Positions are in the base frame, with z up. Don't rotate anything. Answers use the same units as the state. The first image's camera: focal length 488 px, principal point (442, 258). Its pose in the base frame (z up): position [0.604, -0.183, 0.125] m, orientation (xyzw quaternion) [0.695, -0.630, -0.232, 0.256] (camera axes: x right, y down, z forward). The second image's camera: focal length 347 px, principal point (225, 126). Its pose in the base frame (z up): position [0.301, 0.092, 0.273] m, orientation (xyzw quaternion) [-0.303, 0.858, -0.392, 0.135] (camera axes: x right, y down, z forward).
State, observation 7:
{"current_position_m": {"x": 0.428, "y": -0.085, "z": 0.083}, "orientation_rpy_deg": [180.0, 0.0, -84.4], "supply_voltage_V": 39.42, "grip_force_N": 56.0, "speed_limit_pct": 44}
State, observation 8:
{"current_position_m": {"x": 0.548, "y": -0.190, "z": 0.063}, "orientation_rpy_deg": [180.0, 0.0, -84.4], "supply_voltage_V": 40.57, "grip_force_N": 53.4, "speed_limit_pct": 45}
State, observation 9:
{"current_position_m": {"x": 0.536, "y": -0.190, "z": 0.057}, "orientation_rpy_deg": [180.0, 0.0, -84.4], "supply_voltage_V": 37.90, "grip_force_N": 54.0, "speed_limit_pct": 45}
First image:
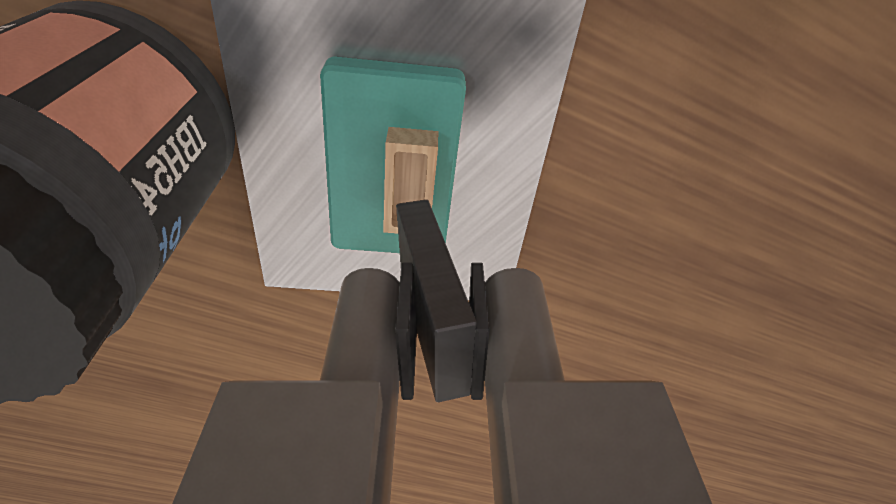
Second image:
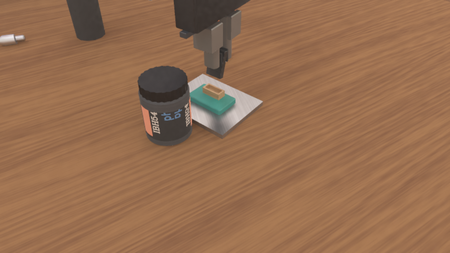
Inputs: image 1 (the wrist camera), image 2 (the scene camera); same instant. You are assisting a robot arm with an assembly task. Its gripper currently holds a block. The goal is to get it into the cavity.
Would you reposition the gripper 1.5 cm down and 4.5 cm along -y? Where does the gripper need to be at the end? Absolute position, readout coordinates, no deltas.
{"x": 0.536, "y": -0.235, "z": 0.042}
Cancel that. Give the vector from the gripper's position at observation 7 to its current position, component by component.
{"x": 0.108, "y": -0.105, "z": -0.026}
